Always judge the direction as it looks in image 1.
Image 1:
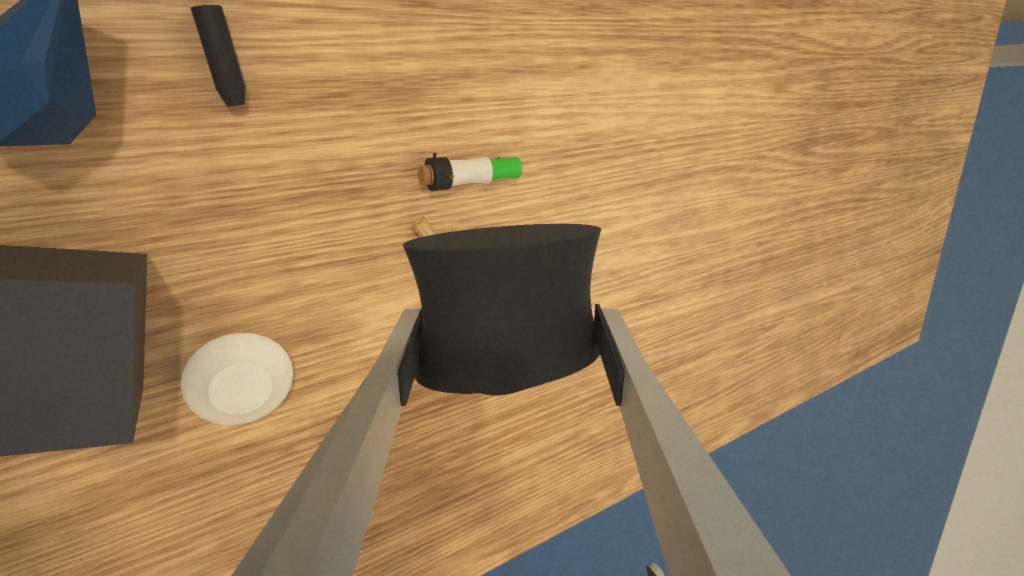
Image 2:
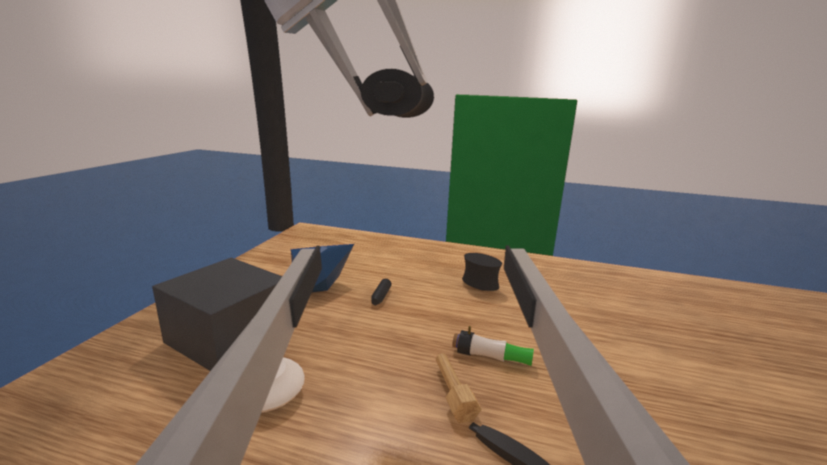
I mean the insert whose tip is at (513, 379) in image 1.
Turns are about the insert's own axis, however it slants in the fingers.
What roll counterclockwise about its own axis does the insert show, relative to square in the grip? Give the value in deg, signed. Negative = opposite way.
30

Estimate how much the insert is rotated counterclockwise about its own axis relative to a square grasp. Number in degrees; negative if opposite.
30
